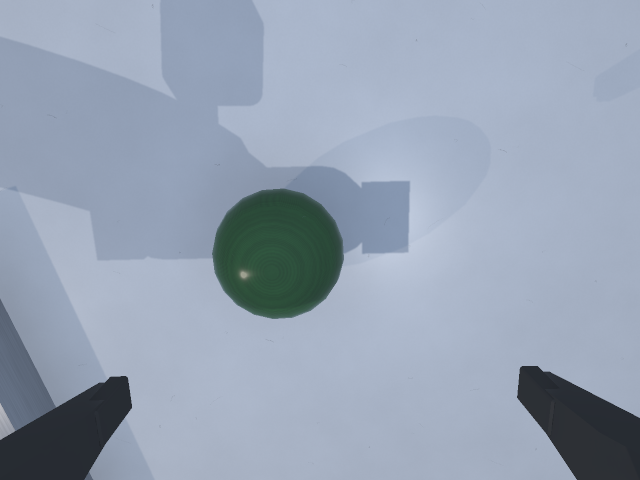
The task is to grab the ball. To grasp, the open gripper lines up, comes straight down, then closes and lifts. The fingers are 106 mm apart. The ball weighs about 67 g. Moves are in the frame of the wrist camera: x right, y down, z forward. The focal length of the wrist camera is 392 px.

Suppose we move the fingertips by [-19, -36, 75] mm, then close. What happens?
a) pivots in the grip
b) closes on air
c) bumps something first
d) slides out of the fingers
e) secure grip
e

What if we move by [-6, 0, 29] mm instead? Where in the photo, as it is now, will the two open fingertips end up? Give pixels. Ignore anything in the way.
[152, 359] and [457, 352]

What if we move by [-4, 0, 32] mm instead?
[163, 356] and [461, 349]

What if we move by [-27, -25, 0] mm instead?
[31, 301] and [417, 291]

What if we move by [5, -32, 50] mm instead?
[202, 264] and [466, 257]
